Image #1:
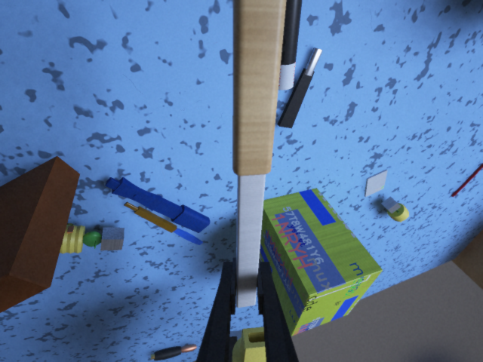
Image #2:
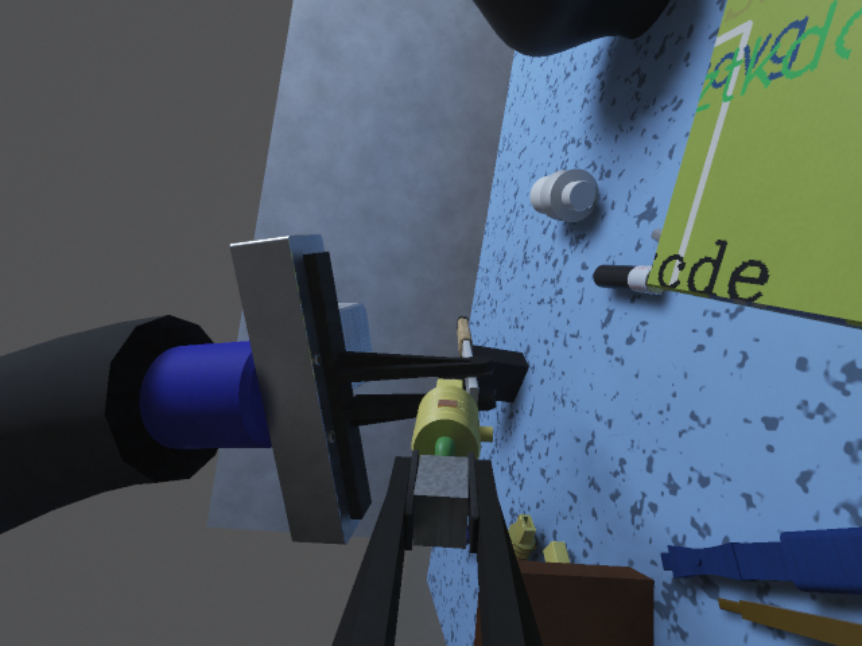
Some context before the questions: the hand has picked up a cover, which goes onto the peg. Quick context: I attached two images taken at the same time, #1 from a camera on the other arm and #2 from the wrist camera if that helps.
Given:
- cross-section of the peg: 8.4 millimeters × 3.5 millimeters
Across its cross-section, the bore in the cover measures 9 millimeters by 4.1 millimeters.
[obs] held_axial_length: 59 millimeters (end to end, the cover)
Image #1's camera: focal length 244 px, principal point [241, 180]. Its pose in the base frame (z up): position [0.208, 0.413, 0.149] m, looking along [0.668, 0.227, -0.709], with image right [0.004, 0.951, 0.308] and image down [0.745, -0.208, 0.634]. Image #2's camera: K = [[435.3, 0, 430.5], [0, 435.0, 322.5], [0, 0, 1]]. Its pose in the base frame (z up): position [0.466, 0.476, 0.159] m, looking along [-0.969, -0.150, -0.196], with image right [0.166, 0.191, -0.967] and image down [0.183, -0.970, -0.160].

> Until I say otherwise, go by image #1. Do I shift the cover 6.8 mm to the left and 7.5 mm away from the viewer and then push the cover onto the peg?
No. Tilt the cover's rear end 3 degrees to the right and 3 degrees away from the viewer, pivoting on its leading end. Roll it 2 degrees clockwise, as seen from its rear end. Then make that move, and guide it straight on.
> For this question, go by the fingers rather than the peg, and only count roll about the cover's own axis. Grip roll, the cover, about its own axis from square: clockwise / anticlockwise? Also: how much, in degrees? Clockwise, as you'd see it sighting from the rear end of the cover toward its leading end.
0 degrees
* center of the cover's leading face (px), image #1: [259, 336]
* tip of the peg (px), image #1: [245, 302]
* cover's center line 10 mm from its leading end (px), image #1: [256, 350]
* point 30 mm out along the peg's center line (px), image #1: [243, 340]
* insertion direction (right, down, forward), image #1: [0.02, -0.87, -0.50]
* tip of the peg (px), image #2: [473, 398]
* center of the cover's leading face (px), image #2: [449, 397]
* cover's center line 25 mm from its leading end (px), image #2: [446, 436]
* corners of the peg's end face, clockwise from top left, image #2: [469, 387], [478, 387], [477, 408], [467, 408]
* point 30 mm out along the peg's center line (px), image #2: [479, 437]
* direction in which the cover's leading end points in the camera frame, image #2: [0.08, -0.29, 0.96]
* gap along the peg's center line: 11.1 mm
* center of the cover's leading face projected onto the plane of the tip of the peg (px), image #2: [449, 385]
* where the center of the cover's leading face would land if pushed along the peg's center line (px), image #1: [260, 322]
